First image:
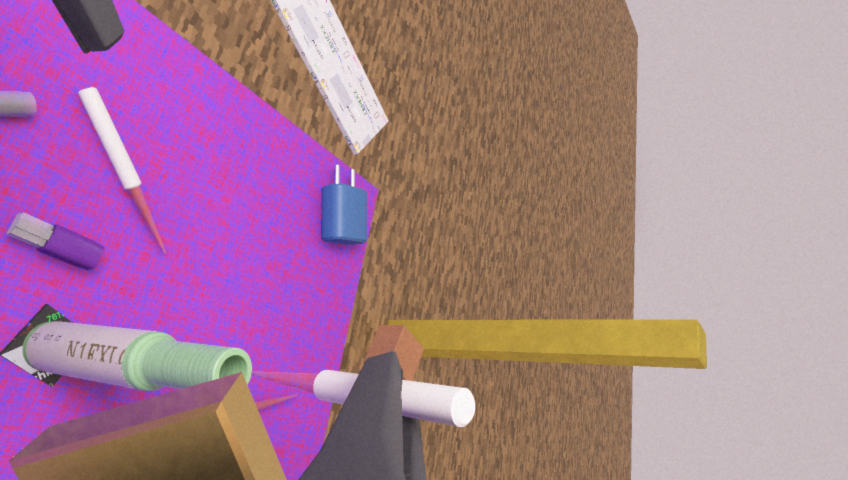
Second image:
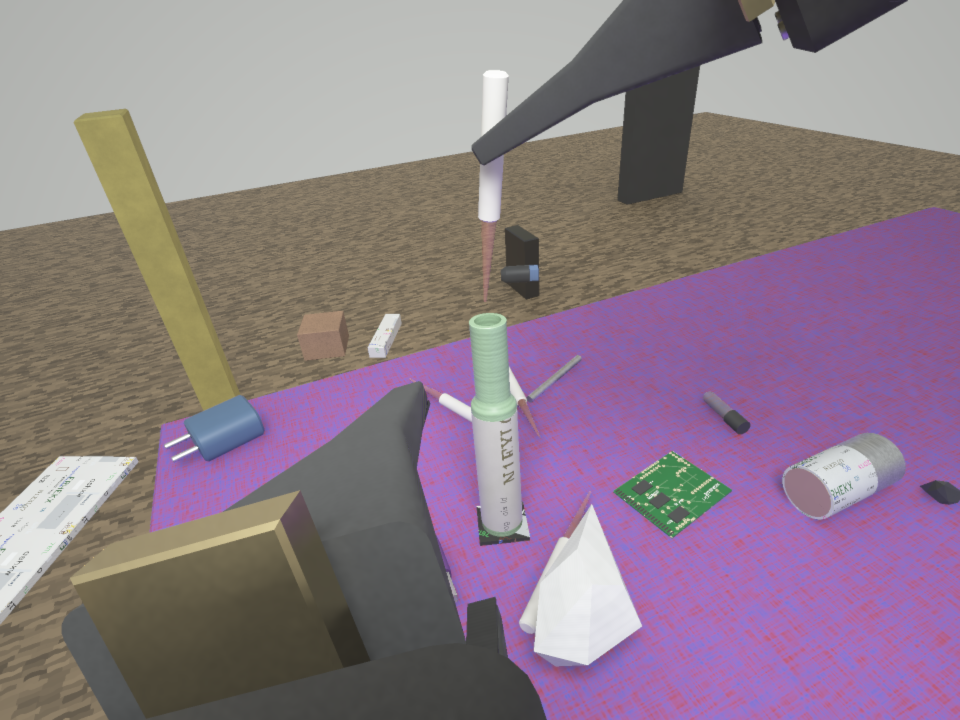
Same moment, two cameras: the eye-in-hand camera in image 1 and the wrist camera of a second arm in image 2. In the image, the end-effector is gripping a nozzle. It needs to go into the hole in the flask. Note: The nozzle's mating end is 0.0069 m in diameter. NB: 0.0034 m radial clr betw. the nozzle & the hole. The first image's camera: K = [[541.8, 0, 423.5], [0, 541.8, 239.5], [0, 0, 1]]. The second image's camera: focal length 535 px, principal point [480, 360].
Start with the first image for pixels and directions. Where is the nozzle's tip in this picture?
[252, 373]

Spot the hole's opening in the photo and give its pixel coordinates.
[233, 372]

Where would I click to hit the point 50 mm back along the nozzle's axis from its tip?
[338, 387]

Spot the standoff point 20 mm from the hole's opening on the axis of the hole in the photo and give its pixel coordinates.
[271, 378]

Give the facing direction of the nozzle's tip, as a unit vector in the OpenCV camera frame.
[-0.75, 0.07, 0.66]

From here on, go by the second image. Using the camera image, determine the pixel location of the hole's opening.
[487, 320]

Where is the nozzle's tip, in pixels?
[485, 301]

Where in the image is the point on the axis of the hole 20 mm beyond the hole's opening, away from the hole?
[484, 282]

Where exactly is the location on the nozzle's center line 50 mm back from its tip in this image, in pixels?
[489, 202]

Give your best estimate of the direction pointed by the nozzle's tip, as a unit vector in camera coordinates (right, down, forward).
[-0.04, 0.79, 0.62]

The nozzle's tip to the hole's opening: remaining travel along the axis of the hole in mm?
10 mm

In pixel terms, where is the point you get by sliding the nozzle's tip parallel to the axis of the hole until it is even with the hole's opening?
[486, 320]

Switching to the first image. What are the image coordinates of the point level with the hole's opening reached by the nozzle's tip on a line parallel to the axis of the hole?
[233, 370]

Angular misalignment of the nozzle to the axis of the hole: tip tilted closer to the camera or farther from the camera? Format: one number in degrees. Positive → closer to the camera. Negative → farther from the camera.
-12

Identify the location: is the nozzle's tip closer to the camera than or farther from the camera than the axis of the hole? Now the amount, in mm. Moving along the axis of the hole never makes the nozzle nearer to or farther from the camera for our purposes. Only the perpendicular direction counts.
0 mm
